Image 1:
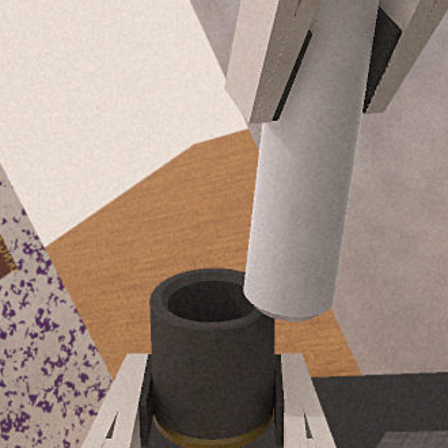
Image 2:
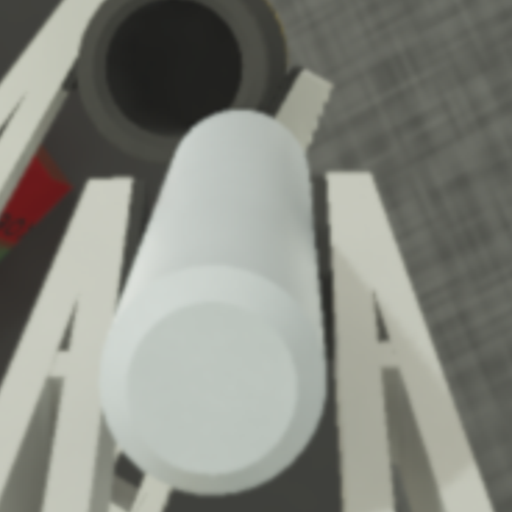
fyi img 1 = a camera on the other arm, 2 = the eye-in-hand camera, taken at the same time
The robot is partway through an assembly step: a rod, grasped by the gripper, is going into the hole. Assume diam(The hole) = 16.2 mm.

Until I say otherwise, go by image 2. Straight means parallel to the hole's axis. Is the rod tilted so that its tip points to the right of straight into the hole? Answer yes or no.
no
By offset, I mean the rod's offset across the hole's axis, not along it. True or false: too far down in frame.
True
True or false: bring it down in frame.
False
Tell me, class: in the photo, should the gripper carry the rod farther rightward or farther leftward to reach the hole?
It should carry it farther leftward.
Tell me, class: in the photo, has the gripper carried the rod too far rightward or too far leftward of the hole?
It has carried it too far rightward.
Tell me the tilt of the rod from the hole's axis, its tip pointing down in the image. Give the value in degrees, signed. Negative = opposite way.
-3
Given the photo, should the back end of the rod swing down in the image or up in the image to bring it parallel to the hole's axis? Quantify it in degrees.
up, 3 degrees
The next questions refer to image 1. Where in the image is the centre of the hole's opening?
(212, 295)
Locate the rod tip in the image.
(287, 304)
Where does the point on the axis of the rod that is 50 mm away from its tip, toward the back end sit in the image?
(325, 17)
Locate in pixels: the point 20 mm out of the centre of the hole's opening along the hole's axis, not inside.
(211, 192)
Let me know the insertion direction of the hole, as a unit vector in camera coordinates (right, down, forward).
[0.00, 0.95, 0.32]
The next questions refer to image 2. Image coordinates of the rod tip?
(240, 176)
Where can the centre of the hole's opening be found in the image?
(172, 67)
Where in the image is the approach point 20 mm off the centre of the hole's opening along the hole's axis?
(143, 78)
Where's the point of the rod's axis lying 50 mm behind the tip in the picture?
(227, 272)
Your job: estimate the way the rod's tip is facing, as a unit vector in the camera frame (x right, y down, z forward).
[0.00, 0.05, 1.00]
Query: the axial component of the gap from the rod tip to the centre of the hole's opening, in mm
2 mm
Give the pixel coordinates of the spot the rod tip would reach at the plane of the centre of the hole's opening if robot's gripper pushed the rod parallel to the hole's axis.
(242, 174)
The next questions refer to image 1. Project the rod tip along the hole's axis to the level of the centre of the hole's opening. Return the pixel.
(287, 314)
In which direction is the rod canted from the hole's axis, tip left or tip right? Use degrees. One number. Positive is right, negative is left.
-6
